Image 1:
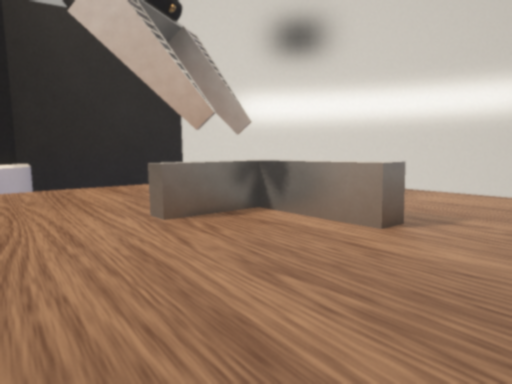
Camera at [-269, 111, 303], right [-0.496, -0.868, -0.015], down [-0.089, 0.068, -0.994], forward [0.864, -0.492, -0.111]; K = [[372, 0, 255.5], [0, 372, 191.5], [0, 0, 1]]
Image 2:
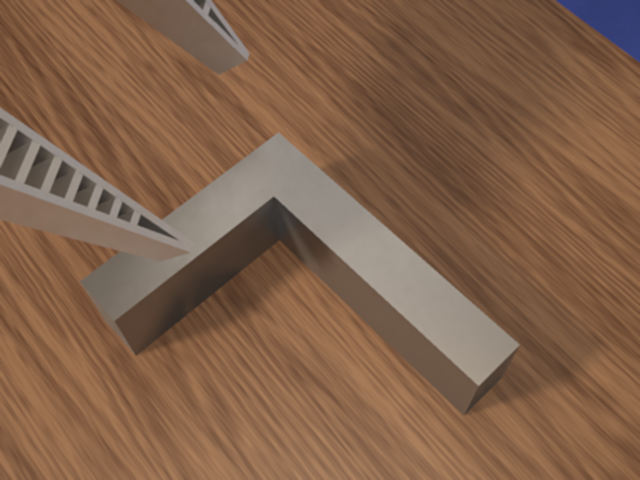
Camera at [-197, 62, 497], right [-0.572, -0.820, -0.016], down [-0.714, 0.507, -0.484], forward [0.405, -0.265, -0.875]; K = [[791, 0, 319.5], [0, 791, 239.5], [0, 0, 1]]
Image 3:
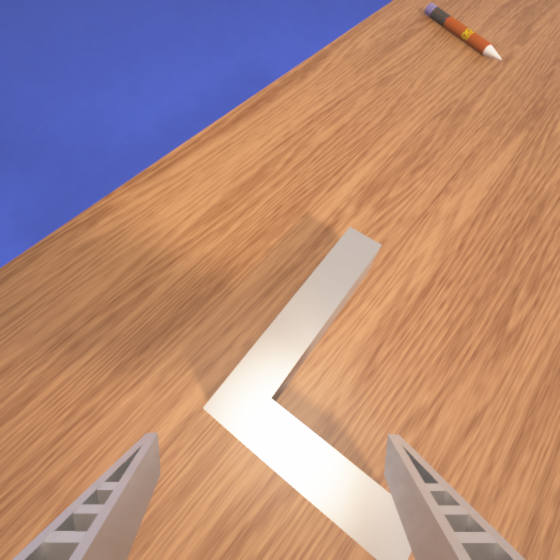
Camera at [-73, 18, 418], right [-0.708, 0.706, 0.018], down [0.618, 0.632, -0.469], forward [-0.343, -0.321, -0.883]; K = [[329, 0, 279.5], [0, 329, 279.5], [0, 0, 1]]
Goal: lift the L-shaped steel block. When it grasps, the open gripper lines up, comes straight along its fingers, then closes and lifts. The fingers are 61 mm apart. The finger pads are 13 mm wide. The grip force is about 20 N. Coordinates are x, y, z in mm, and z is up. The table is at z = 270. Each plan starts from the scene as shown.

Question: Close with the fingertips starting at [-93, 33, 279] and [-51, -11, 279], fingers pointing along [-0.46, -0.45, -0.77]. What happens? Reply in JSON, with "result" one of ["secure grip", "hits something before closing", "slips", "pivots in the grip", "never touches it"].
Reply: {"result": "hits something before closing"}

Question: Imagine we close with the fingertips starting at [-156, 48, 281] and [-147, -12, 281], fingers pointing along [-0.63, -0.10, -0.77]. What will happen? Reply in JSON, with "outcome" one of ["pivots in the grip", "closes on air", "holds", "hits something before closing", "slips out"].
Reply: {"outcome": "hits something before closing"}

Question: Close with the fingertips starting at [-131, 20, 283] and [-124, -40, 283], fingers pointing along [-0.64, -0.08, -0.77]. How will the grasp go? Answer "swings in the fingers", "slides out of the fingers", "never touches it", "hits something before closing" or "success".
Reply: success

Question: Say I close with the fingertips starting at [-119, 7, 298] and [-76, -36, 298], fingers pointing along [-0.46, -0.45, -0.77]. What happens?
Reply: It slips out of the fingers as they lift.

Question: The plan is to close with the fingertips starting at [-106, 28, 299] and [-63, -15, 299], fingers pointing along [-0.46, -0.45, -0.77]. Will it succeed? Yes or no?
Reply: No
